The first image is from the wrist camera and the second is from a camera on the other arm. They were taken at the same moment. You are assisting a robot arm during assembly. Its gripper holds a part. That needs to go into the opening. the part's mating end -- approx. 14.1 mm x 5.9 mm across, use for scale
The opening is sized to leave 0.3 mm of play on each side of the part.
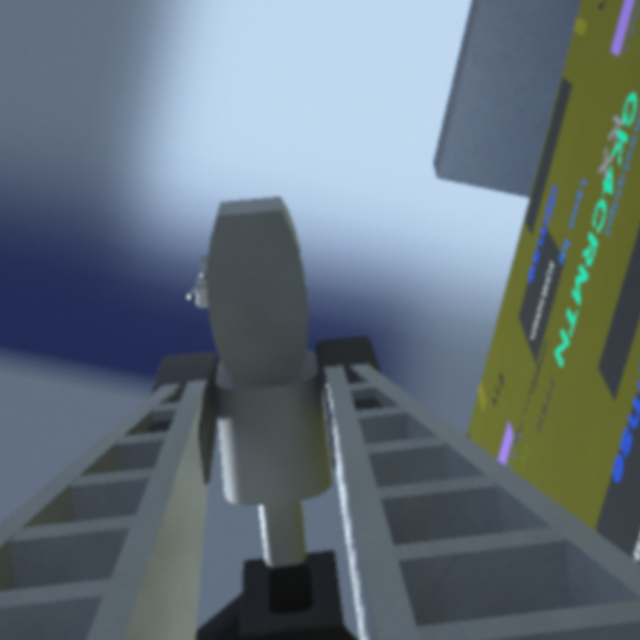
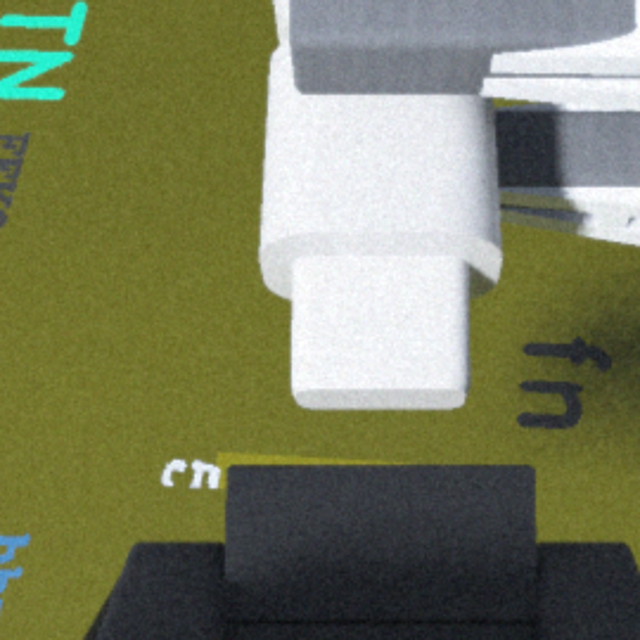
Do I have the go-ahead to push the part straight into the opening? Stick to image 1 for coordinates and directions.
Yes. It's lined up and straight, so push it straight in.

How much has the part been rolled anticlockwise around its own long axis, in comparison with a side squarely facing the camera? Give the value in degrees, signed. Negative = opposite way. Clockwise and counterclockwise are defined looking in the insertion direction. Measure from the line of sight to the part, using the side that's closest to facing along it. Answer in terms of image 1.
-2
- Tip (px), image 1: (285, 544)
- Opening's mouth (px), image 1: (290, 588)
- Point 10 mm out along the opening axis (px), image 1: (283, 526)
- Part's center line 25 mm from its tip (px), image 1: (268, 382)
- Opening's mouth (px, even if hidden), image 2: (380, 486)
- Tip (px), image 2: (380, 398)
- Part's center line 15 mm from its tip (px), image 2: (380, 220)
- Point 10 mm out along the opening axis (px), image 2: (380, 364)
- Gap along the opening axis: 0.72 cm
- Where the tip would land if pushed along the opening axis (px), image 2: (380, 486)
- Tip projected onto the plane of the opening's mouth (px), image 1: (290, 588)
